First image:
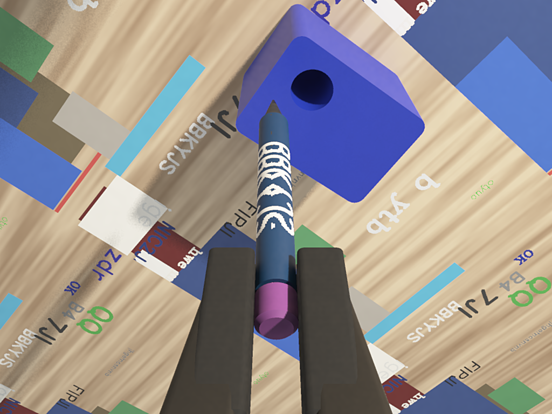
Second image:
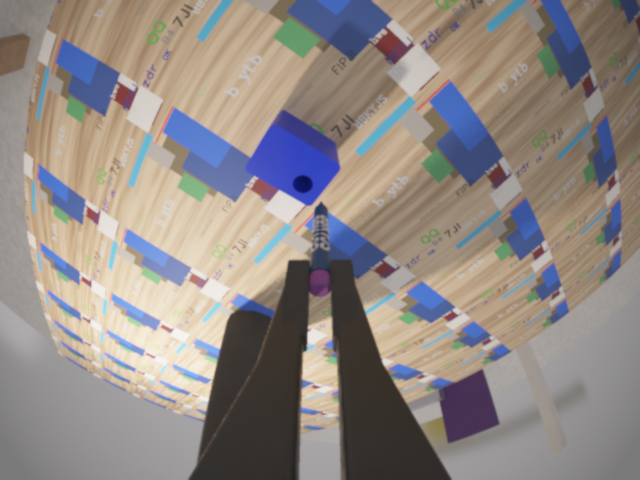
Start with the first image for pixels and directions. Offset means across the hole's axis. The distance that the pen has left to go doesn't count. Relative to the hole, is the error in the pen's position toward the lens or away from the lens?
Toward the lens
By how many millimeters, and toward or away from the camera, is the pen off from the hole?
4.3 mm toward the camera.
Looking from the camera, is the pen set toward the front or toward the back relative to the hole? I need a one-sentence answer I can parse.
It is set toward the front.
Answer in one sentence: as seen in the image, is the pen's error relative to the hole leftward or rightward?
Its error is leftward.
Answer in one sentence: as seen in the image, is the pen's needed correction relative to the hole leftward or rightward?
Its needed correction is rightward.
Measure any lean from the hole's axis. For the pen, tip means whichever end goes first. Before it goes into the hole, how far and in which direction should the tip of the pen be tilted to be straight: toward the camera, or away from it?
8° away from the camera
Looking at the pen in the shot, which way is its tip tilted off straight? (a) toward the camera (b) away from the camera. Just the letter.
a
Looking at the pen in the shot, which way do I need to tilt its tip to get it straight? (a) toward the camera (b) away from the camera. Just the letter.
b
